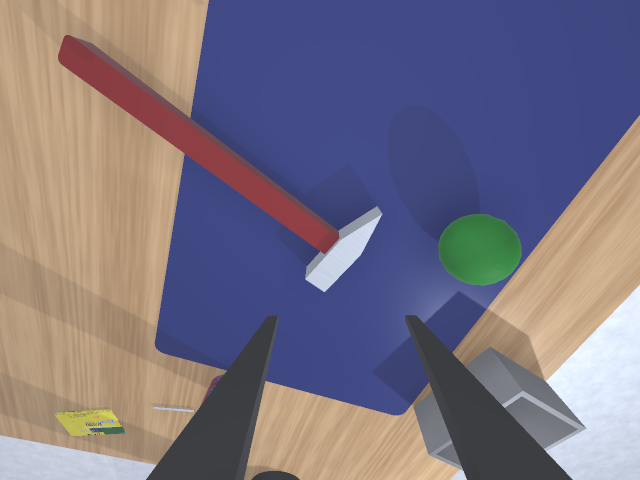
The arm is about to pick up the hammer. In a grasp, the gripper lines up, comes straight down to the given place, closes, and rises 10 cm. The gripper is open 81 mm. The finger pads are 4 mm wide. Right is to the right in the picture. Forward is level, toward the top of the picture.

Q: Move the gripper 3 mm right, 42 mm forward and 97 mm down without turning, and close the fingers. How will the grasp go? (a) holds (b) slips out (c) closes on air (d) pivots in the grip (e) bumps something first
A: e

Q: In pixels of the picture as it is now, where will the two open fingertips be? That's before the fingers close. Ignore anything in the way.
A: (295, 209) and (384, 208)

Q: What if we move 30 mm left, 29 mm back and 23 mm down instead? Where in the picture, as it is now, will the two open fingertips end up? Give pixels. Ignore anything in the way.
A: (246, 326) and (351, 326)

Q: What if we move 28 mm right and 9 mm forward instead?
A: (322, 306) and (452, 306)

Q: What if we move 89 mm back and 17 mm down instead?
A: (288, 388) and (385, 388)

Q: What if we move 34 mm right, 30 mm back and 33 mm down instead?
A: (329, 319) and (431, 319)
